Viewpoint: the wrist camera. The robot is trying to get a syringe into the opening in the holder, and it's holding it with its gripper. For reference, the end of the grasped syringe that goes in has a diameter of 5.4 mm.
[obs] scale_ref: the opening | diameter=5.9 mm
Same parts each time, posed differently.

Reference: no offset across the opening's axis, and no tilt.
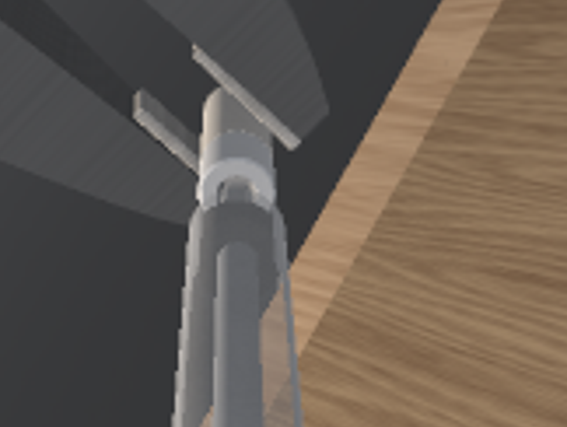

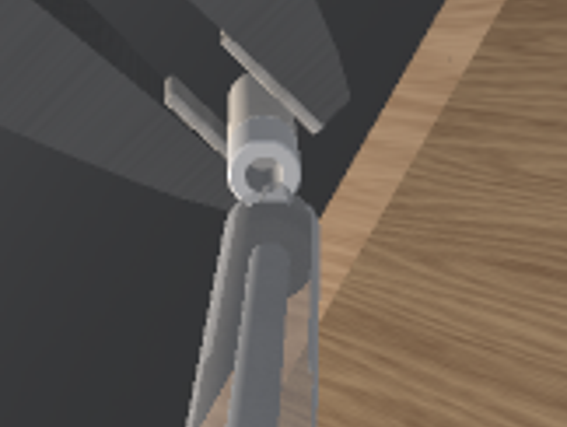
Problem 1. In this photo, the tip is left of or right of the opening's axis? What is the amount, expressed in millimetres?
right, 1.5 mm
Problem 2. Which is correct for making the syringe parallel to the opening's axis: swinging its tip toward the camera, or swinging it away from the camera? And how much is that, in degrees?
0°
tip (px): [276, 196]
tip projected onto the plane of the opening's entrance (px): [274, 169]
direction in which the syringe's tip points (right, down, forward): [0.07, -0.48, 0.88]

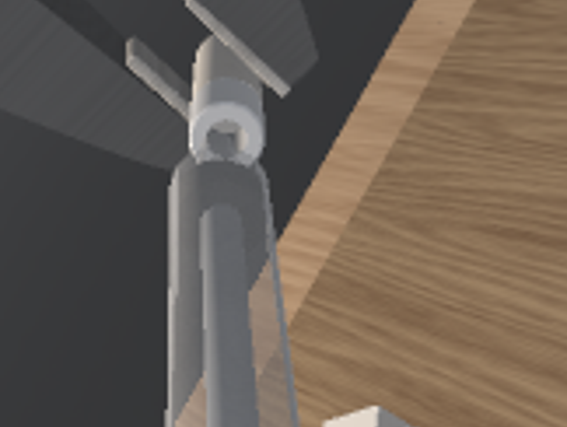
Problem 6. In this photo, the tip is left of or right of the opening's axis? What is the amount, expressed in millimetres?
left, 1.4 mm
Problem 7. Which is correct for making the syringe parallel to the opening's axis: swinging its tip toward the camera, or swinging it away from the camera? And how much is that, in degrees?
away, 4°
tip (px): [216, 145]
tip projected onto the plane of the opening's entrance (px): [217, 126]
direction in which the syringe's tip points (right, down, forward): [-0.04, -0.57, 0.82]

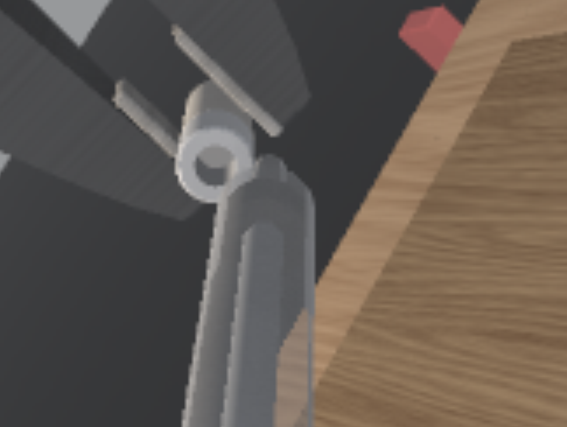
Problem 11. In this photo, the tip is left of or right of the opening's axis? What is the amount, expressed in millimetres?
right, 7.6 mm
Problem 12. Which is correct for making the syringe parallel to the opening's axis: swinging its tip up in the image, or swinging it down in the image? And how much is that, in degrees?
down, 9°
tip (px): [269, 169]
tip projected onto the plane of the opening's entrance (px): [269, 168]
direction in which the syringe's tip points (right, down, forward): [0.05, -0.53, 0.85]

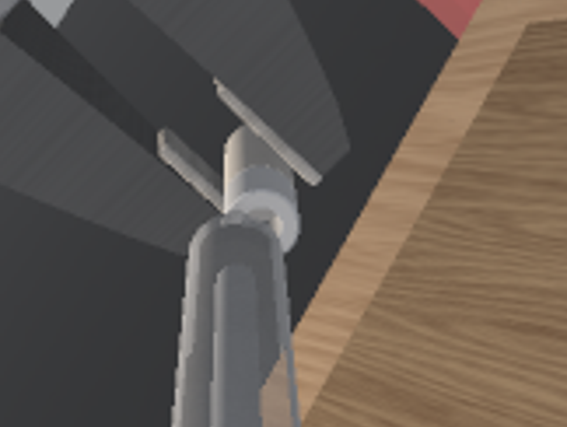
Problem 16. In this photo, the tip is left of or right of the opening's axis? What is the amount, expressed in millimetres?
left, 3.7 mm
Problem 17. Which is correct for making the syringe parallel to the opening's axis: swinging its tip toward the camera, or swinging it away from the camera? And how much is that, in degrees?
0°
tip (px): [235, 223]
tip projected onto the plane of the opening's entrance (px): [235, 223]
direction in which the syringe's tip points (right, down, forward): [0.00, -0.43, 0.90]

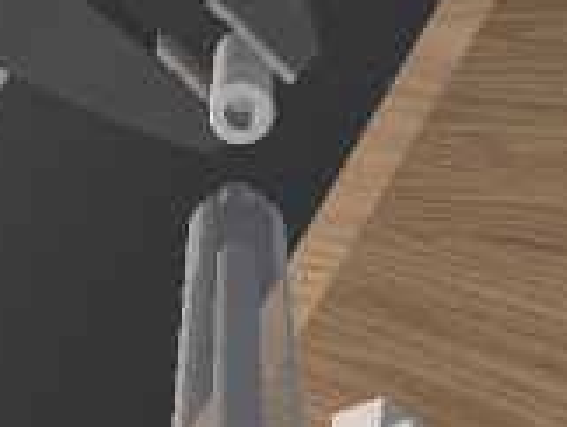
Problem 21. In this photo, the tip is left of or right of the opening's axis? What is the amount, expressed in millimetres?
left, 0.2 mm
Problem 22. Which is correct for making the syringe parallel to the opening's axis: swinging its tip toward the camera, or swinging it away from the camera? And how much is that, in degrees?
away, 1°
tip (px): [236, 195]
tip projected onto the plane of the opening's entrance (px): [240, 114]
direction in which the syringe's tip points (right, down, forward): [0.00, -0.48, 0.88]
